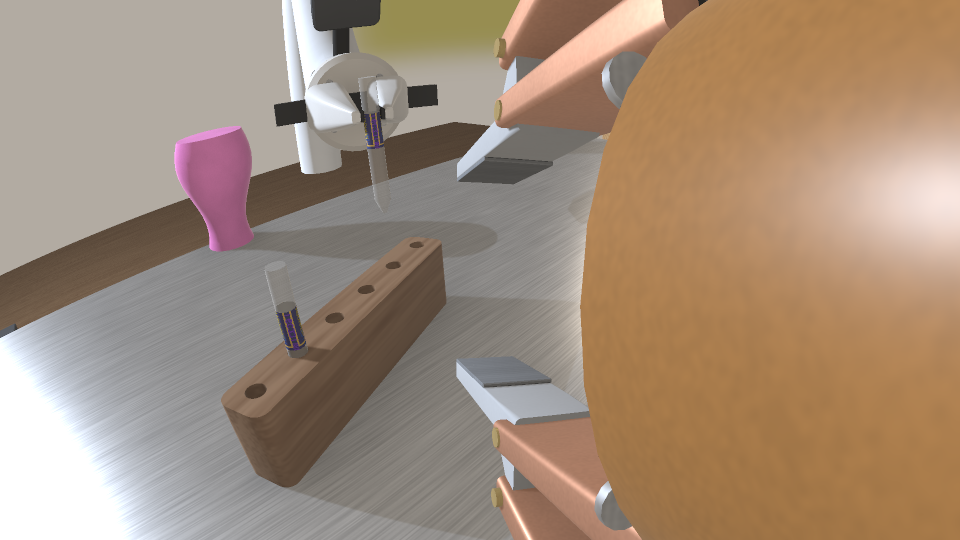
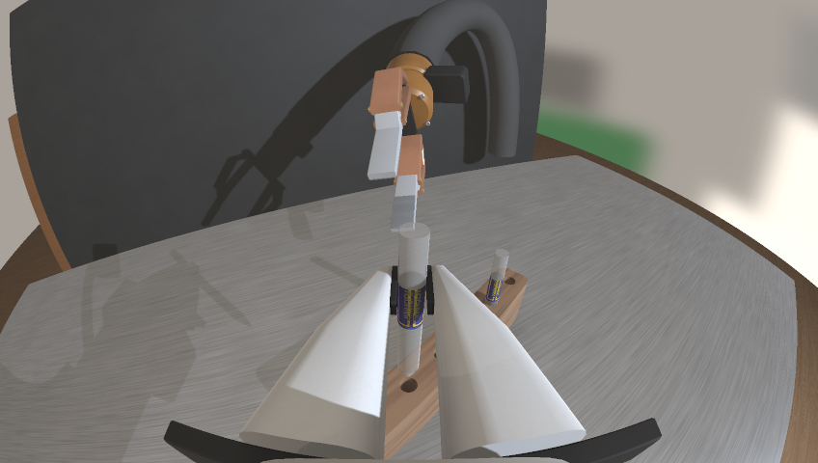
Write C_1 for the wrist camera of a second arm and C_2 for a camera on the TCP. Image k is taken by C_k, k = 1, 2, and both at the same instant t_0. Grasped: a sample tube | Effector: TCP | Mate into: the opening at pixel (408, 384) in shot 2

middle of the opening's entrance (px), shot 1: (393, 265)
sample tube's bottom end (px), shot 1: (384, 212)
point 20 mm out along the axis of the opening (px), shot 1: (389, 233)
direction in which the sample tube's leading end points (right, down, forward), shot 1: [0.07, 0.88, 0.46]
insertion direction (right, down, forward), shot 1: [0.04, 0.89, 0.46]
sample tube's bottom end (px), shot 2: (407, 374)
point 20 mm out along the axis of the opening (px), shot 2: (408, 365)
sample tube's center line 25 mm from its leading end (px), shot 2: (409, 342)
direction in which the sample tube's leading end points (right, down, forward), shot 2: [-0.03, 0.85, 0.53]
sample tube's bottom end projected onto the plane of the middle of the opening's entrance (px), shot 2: (407, 402)
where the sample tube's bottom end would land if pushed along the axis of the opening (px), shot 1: (390, 257)
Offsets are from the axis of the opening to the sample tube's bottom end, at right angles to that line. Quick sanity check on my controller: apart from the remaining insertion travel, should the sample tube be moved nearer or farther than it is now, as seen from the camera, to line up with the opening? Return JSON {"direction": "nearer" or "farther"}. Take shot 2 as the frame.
{"direction": "farther"}
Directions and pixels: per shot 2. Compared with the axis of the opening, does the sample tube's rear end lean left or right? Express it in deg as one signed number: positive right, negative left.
1
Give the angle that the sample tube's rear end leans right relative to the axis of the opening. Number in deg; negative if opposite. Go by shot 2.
1
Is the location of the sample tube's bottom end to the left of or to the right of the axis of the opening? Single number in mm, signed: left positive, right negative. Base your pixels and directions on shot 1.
1.2
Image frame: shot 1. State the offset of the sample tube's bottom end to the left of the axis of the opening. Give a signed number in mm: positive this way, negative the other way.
1.2
